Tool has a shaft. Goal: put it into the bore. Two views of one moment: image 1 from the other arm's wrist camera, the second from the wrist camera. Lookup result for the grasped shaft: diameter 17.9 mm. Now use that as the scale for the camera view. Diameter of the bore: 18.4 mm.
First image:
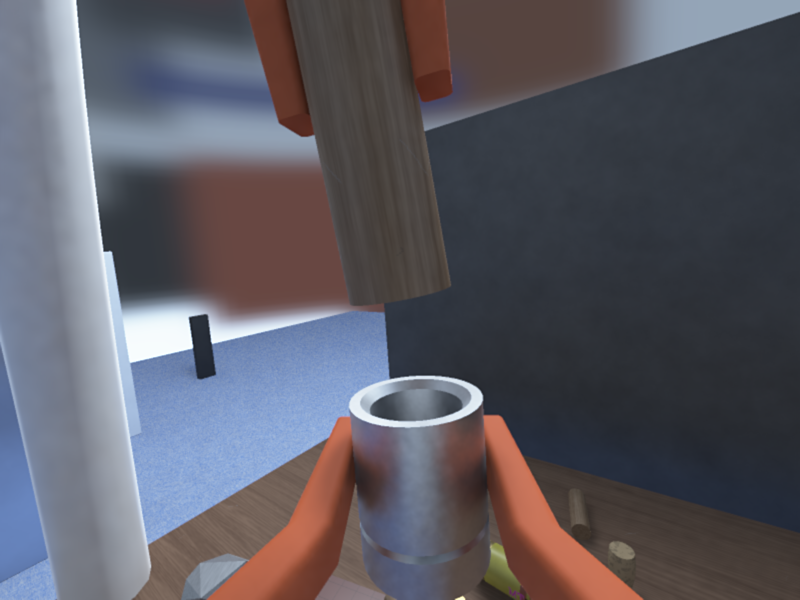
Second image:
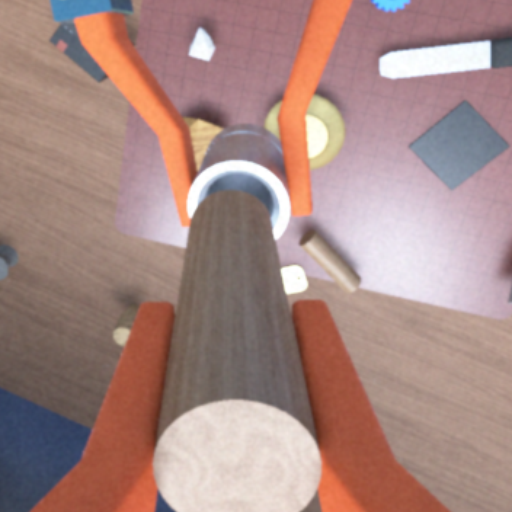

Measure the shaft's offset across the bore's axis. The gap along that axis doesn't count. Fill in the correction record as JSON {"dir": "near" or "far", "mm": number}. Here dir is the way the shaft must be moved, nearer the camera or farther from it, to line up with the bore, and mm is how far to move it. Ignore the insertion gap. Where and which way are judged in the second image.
{"dir": "far", "mm": 5.8}
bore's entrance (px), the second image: [238, 208]
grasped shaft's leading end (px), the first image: [400, 294]
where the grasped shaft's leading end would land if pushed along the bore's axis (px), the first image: [408, 409]
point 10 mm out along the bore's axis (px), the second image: [234, 227]
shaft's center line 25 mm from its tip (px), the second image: [232, 295]
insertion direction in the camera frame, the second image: [0.13, -0.32, 0.94]
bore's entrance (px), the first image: [415, 396]

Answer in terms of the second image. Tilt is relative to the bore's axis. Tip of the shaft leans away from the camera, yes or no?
Yes

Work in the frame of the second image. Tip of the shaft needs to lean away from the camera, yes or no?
No
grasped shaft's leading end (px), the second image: [230, 228]
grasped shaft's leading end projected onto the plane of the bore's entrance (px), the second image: [238, 187]
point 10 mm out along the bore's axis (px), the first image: [411, 347]
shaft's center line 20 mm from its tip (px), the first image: [378, 178]

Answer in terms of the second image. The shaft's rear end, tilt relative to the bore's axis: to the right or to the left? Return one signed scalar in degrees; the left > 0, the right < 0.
-5

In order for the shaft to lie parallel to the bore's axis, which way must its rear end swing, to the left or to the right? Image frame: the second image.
left
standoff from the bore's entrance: 21.0 mm

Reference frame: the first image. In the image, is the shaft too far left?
Yes

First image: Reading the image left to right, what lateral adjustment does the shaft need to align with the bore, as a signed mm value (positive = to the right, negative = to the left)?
+1.4 mm
